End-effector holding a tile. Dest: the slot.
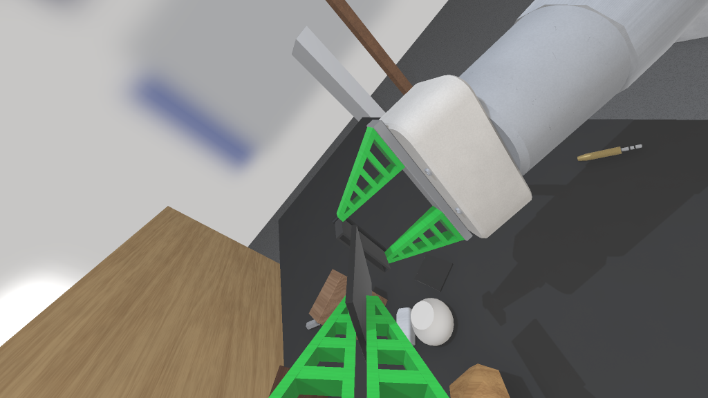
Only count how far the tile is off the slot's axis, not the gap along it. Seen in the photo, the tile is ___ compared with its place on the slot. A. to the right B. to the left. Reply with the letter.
B
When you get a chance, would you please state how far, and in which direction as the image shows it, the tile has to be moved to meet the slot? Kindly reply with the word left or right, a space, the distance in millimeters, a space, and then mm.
right 2 mm
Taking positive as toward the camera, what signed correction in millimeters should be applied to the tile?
-13 mm
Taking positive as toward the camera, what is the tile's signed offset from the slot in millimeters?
+13 mm
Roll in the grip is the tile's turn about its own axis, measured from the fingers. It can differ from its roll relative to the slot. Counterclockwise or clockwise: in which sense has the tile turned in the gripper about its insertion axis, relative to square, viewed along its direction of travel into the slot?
Counterclockwise
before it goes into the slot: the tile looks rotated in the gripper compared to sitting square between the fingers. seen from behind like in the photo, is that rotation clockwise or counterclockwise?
counterclockwise
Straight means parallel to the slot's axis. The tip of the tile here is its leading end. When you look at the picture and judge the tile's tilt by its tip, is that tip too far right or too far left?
The tip is too far right.
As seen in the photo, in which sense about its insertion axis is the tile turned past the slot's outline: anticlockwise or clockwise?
clockwise
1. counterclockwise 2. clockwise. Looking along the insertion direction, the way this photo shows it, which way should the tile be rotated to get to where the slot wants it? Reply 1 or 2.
1
